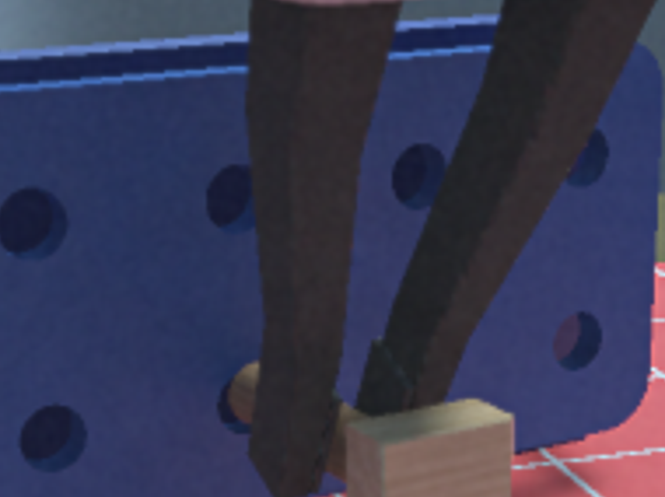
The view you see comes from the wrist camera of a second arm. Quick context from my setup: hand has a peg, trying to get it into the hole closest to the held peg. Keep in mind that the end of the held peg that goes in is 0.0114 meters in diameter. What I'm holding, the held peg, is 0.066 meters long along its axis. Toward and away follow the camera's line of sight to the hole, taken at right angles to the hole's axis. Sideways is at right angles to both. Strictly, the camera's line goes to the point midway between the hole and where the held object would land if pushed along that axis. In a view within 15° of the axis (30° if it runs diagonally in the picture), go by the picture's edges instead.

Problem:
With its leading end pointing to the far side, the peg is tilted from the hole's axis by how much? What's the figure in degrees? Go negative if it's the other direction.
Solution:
0.0
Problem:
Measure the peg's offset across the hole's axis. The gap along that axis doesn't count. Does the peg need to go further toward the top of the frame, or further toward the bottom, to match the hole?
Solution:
Further toward the bottom
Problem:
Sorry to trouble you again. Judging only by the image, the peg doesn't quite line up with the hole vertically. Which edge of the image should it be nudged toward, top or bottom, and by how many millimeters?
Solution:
Bottom, 2.5 mm
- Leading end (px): [257, 392]
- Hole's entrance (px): [247, 402]
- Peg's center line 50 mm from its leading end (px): [395, 471]
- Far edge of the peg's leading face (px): [280, 406]
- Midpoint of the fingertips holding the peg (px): [333, 462]
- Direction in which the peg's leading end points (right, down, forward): [-0.47, -0.31, 0.83]
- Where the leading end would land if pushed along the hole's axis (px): [251, 389]
